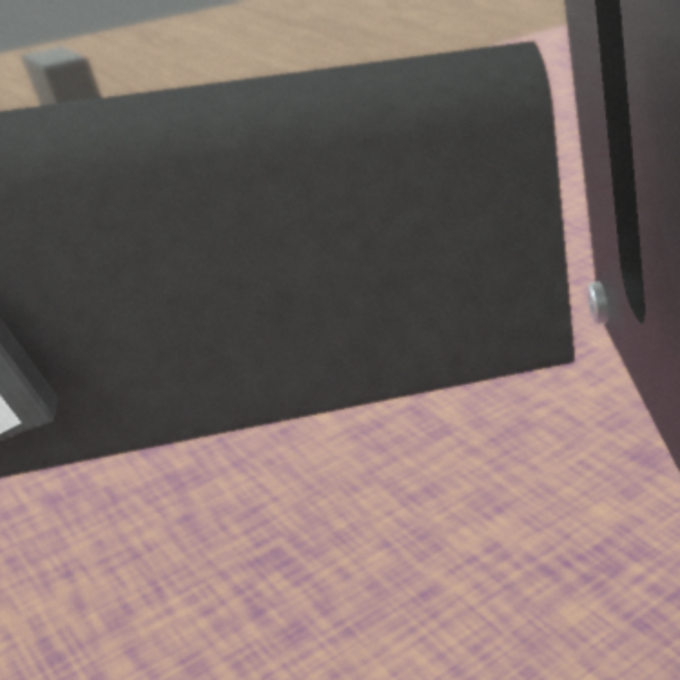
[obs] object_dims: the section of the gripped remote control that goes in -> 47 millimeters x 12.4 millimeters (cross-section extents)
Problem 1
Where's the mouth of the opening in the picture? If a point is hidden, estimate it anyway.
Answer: [620, 151]
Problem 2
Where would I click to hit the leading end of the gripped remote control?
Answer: [555, 217]
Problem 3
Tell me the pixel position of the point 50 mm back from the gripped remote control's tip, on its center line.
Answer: [153, 285]
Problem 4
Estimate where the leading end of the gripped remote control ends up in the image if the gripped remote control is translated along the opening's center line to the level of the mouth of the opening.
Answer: [625, 205]
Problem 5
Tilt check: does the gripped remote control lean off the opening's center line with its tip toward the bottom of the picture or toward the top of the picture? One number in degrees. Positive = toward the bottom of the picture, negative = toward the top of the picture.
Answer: 0
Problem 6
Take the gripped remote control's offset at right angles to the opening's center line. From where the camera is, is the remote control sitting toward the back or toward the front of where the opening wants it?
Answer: back
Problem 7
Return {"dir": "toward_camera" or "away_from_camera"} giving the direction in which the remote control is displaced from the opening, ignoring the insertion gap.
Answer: {"dir": "away_from_camera"}
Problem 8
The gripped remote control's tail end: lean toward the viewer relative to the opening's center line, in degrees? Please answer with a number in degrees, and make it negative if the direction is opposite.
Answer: 0
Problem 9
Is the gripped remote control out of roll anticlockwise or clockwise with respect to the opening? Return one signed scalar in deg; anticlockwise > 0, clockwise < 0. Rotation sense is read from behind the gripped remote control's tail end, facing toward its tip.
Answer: -12
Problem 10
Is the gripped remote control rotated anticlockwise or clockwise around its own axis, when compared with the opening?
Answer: Clockwise
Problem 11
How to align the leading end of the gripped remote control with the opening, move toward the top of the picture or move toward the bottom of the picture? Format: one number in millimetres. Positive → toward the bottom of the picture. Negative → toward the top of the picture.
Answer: -7
